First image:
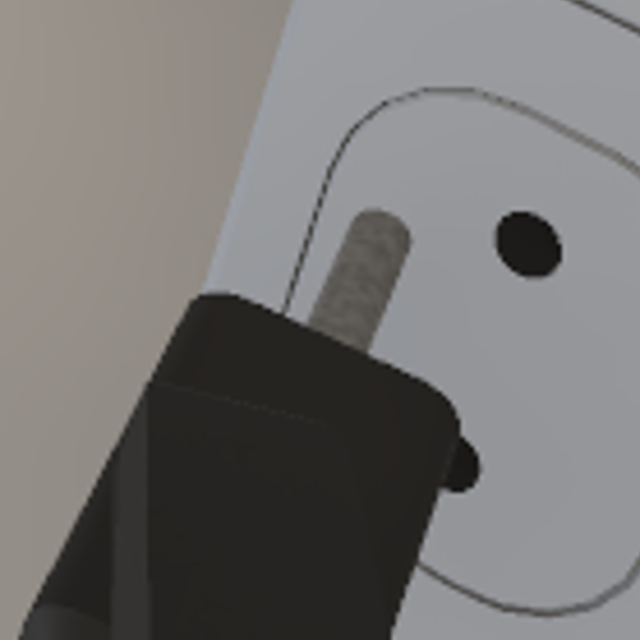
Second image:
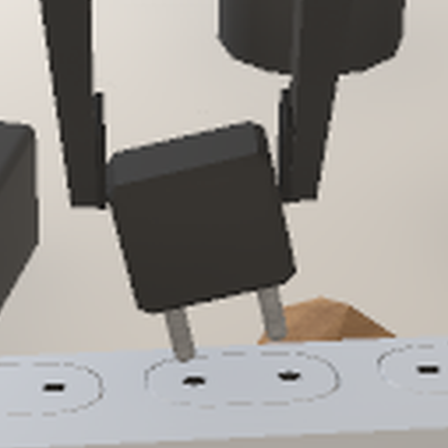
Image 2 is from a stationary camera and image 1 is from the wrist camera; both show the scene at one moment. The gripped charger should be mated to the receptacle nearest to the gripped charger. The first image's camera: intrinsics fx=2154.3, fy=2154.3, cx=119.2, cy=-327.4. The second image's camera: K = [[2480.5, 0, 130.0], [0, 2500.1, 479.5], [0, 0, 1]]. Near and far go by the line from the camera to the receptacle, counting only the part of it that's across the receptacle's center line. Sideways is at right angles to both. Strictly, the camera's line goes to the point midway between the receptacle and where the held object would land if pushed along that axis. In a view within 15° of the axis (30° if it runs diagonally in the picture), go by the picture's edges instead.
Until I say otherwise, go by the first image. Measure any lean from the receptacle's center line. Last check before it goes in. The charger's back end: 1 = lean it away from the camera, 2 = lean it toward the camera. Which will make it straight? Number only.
2
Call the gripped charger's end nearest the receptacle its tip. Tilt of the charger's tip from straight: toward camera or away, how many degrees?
Toward, 9°
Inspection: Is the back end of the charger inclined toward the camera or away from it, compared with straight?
The back end is inclined 9° away from the camera.
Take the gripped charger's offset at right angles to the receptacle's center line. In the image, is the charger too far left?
Yes
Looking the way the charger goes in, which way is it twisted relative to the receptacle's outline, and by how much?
Clockwise, 3°
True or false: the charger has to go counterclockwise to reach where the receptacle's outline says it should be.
True.
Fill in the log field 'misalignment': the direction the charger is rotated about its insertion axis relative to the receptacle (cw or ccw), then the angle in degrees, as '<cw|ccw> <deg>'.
cw 3
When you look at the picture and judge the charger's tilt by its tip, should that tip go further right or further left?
The tip should go further right.
